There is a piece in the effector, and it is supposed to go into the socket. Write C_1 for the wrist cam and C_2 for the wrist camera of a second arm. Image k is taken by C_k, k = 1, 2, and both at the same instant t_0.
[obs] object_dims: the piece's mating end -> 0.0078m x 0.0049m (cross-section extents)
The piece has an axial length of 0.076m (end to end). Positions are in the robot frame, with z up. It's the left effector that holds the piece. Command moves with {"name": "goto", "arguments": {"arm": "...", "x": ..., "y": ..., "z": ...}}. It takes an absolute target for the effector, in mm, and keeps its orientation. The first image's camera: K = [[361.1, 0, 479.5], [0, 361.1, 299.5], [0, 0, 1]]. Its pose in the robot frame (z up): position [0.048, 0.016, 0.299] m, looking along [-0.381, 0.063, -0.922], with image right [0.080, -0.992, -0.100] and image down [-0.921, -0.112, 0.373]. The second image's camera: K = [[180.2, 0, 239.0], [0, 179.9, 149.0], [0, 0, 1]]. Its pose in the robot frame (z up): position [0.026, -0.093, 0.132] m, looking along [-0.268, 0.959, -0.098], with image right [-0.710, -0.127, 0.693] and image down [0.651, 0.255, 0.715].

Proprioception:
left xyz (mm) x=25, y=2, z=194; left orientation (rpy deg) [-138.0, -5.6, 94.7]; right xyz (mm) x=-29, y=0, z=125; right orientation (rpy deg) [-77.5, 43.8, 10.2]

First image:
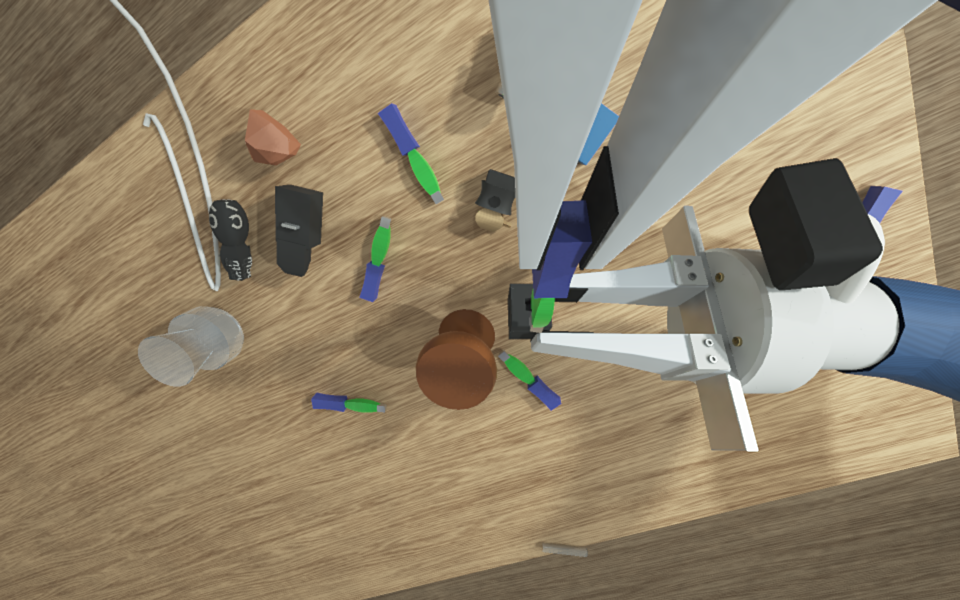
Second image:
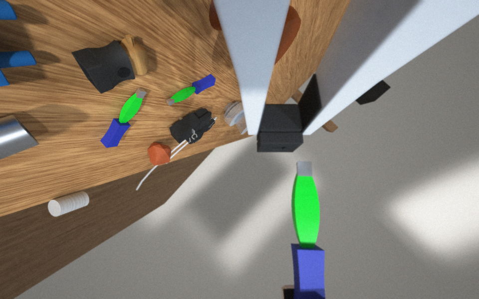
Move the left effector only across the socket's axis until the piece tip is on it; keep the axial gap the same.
{"name": "goto", "arguments": {"arm": "left", "x": 34, "y": 4, "z": 185}}

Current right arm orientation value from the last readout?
[-77.5, 43.8, 10.2]
